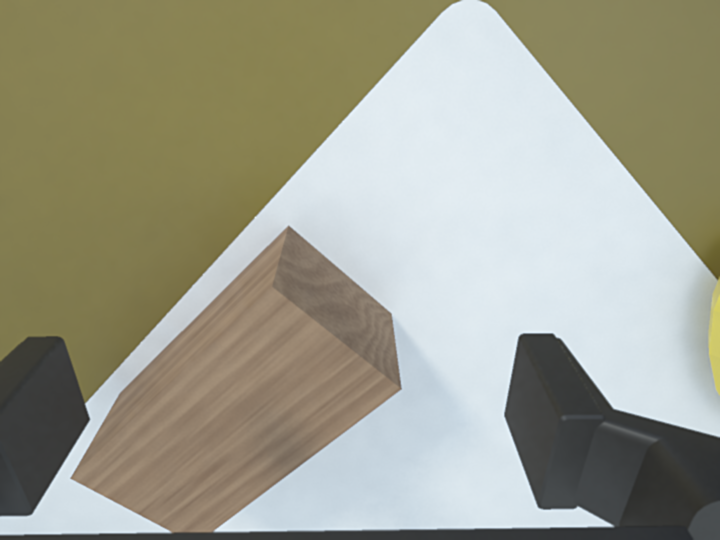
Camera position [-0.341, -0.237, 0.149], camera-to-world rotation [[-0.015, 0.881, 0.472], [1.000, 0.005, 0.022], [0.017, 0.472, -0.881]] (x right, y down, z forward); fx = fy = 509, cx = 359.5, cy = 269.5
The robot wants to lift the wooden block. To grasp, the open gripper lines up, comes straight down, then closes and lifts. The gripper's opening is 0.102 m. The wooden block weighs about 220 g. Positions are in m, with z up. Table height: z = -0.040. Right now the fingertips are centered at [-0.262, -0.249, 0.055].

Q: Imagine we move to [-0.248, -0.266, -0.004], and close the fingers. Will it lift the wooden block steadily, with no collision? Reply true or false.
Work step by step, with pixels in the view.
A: Open fingertips: [118, 297] and [411, 296]
Their height above the table: 0.036 m
Way in: clear.
The fingers overlap it by 0.013 m from their tips.
They meet a corner or a slope.
That's too steep for friction to hold.
Answer: false

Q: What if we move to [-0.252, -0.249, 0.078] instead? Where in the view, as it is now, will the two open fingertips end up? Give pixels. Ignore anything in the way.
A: [36, 491] and [534, 485]

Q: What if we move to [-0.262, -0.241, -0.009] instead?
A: [189, 257] and [482, 256]
